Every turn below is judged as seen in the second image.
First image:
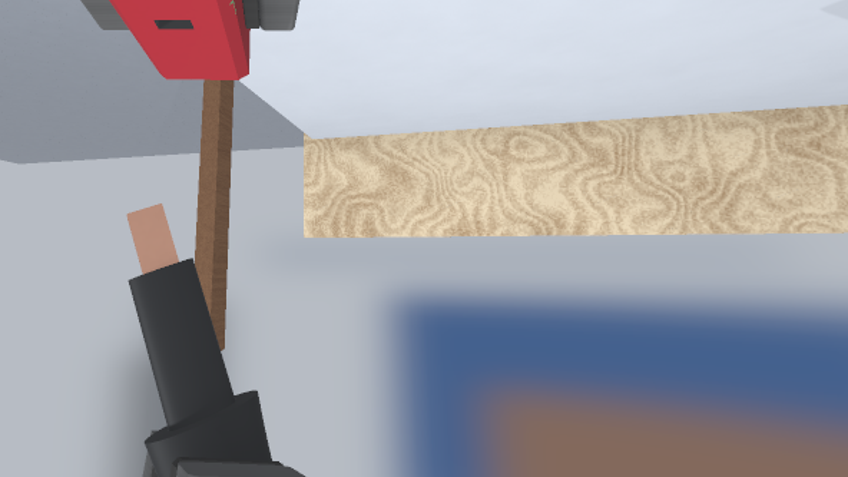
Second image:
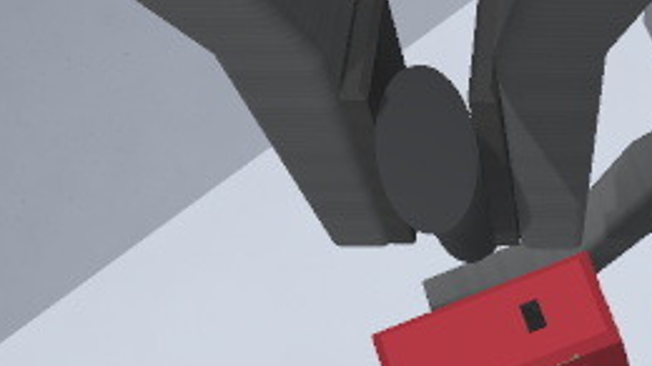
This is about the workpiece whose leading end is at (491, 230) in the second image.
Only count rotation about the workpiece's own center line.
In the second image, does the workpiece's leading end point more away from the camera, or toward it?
Away
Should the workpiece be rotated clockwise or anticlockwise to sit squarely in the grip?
Clockwise
